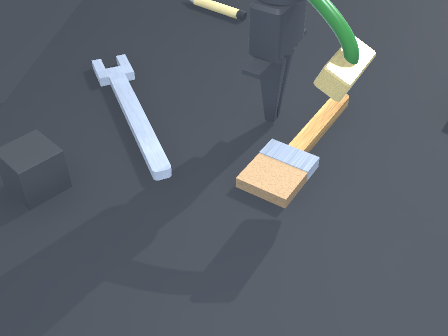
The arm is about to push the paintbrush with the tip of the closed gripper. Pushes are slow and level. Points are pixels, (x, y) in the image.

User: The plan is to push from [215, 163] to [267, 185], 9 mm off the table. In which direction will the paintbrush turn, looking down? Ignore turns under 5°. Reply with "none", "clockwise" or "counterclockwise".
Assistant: counterclockwise
